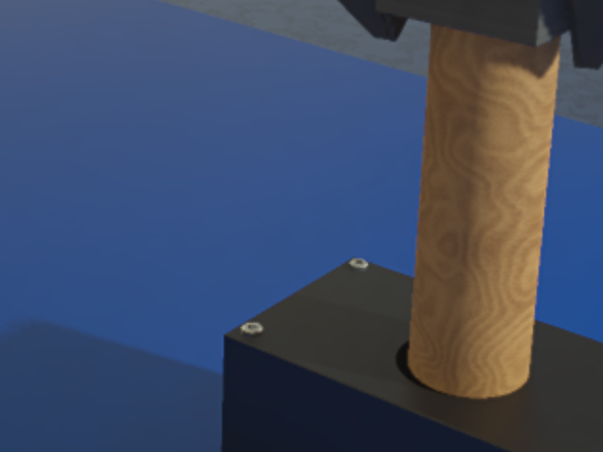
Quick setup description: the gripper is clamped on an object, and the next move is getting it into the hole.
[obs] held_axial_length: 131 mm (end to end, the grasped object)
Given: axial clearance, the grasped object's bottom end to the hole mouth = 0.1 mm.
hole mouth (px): (458, 362)
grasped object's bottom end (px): (468, 365)
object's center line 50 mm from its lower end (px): (482, 190)
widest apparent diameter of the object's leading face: 120 px
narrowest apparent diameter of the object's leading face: 60 px
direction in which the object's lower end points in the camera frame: [-0.04, 0.96, 0.29]
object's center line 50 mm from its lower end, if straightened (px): (482, 190)
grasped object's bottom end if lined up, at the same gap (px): (458, 362)
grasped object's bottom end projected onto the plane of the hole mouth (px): (468, 365)
